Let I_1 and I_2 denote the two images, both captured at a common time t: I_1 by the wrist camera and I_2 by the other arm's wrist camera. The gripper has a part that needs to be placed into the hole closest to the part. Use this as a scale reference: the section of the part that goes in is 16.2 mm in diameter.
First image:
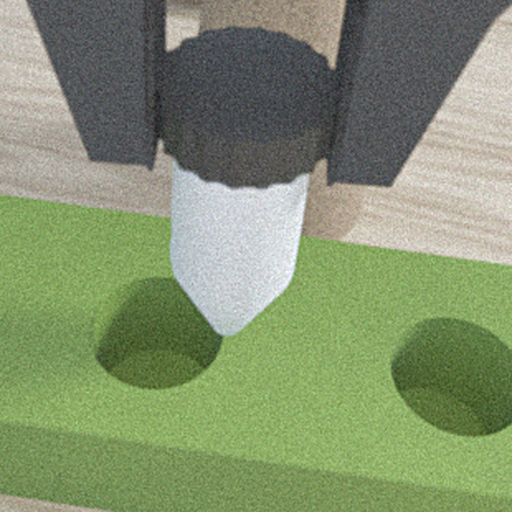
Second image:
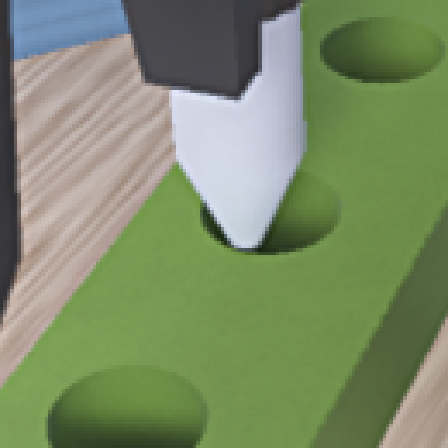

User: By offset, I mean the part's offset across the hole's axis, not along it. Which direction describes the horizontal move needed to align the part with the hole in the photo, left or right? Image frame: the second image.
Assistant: Right

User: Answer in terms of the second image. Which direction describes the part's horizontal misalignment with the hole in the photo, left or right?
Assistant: Left

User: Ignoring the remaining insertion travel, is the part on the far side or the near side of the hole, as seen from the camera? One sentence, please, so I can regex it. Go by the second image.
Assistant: It is on the near side.

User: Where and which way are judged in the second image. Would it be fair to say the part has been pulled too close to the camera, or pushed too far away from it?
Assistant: pulled
